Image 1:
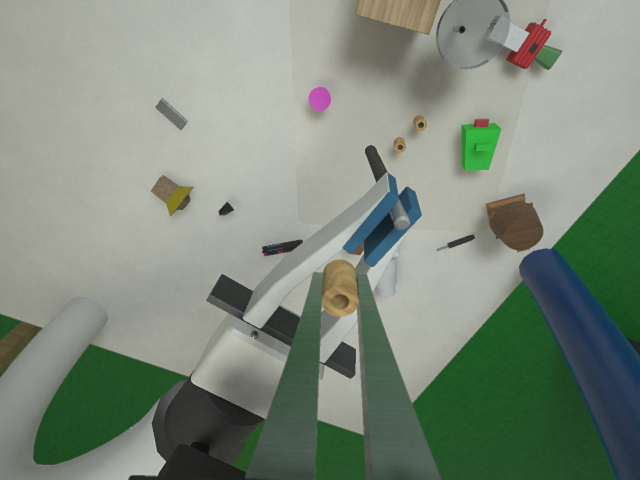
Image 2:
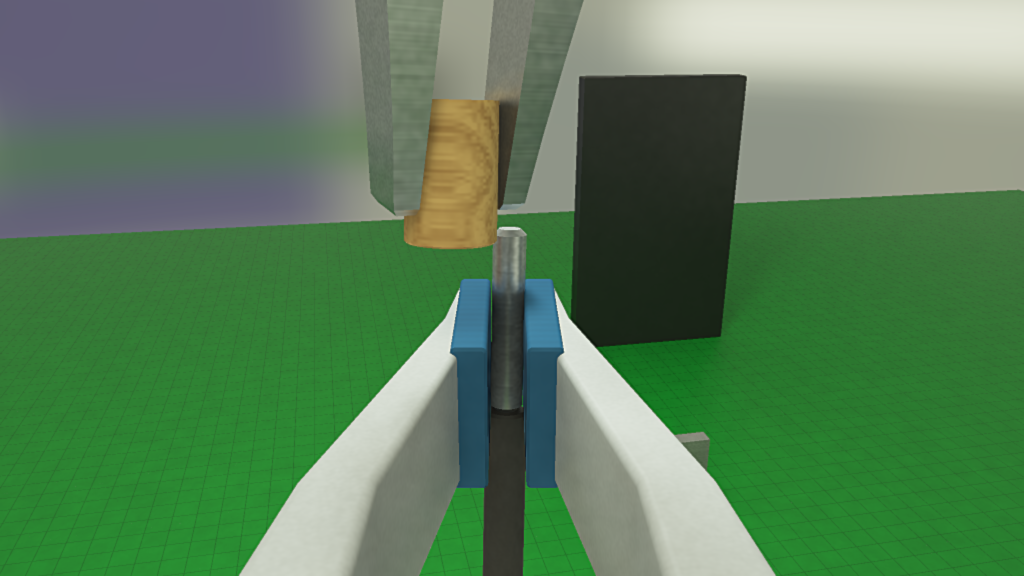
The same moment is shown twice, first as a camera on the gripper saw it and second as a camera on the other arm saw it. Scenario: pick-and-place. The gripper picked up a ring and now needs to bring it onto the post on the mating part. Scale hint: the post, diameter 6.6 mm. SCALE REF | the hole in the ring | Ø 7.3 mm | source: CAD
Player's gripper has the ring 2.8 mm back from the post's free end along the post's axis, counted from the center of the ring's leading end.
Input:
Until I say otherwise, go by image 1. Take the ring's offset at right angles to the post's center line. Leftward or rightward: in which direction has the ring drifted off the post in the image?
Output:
Leftward
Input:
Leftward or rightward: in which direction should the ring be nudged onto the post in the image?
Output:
Rightward
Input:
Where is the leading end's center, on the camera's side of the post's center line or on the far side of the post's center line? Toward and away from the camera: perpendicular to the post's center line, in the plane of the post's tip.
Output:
Far side
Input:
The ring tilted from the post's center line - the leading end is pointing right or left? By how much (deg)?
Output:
0°
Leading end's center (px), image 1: [339, 273]
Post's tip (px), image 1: [402, 224]
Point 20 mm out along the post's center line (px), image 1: [412, 245]
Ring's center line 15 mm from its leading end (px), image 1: [339, 292]
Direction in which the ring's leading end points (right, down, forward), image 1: [0.03, -0.43, 0.90]
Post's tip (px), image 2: [509, 228]
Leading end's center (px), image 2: [450, 241]
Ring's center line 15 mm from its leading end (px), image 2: [451, 144]
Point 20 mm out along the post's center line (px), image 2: [512, 125]
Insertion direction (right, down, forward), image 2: [-0.02, 0.98, 0.21]
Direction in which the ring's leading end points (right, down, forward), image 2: [-0.02, 0.98, 0.21]
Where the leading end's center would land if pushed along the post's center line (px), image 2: [450, 258]
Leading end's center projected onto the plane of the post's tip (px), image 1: [339, 270]
